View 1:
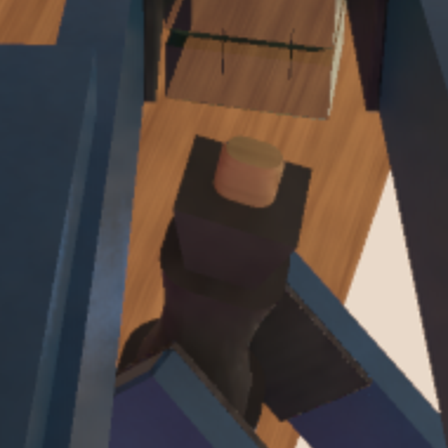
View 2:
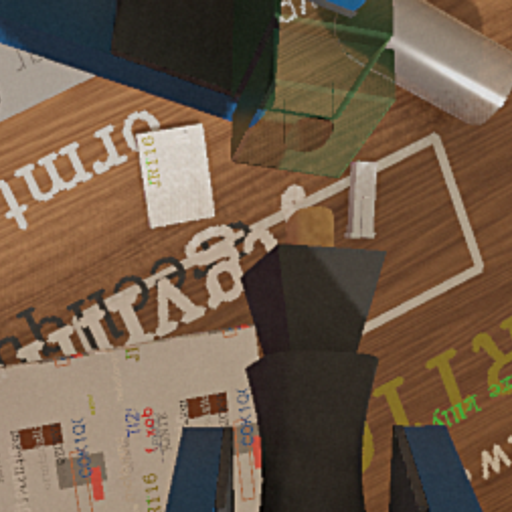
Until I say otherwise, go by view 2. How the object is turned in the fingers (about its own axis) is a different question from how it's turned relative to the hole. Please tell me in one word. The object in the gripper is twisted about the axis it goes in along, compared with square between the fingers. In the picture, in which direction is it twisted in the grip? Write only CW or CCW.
CW
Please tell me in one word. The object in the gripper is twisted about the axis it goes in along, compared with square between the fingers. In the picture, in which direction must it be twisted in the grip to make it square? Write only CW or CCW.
CCW
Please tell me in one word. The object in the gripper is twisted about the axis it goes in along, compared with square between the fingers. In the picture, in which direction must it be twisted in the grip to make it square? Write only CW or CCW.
CCW
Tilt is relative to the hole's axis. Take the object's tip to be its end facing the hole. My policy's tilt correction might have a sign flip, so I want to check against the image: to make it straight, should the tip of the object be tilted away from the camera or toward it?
The tip should be tilted away from the camera.
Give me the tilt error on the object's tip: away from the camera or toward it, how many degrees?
Toward the camera, 11°
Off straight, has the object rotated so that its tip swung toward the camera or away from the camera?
Toward the camera
